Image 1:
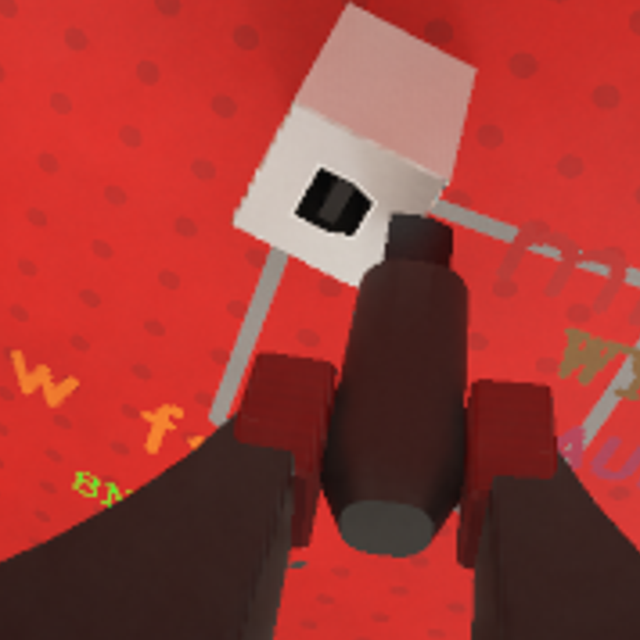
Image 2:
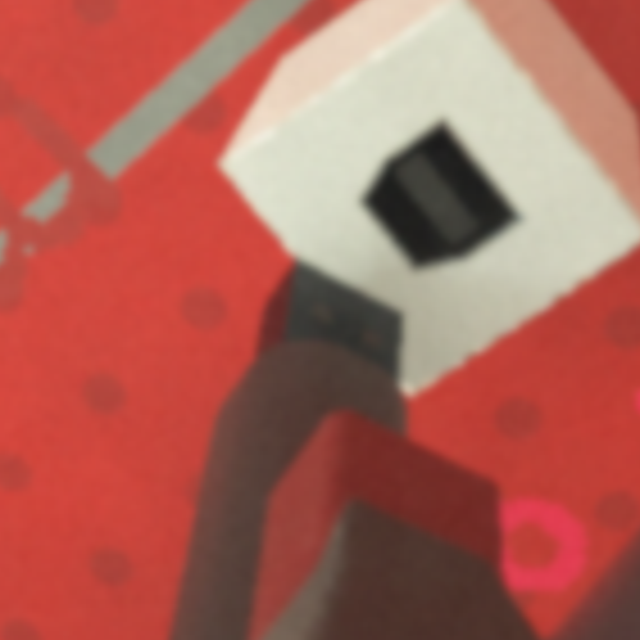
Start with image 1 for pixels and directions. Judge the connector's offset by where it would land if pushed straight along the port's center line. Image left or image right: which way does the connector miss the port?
Image right
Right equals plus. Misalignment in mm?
10.8 mm
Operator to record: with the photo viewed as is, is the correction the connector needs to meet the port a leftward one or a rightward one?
Leftward
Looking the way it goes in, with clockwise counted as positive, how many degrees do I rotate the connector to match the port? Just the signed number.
+21
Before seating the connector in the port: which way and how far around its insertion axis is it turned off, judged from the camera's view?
counterclockwise 21°
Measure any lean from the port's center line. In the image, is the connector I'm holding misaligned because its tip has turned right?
No
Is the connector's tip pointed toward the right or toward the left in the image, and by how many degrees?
Toward the left, 3°
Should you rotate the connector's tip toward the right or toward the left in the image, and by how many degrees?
Toward the right, 3°
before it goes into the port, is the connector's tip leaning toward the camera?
no
